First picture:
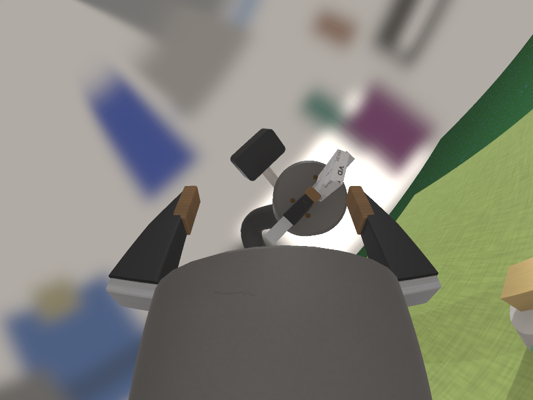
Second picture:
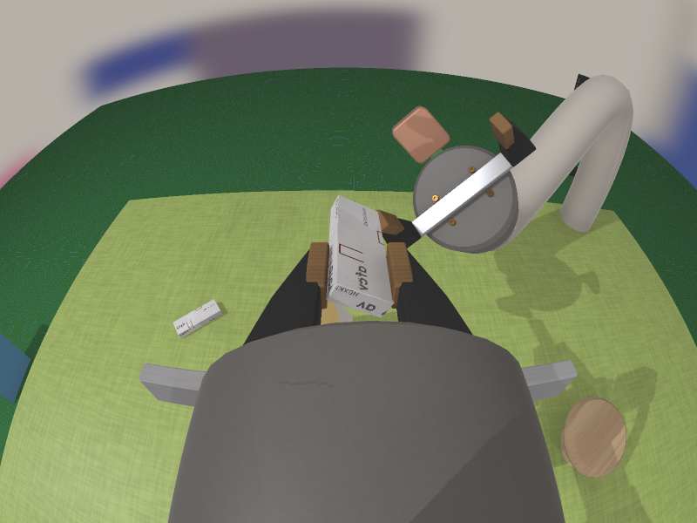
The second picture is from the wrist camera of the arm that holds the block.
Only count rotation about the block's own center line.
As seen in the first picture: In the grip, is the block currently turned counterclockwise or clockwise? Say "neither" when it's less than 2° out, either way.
Counterclockwise
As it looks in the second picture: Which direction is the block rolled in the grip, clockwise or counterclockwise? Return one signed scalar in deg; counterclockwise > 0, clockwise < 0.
-27
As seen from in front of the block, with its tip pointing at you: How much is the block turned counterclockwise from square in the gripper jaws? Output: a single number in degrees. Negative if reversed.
27
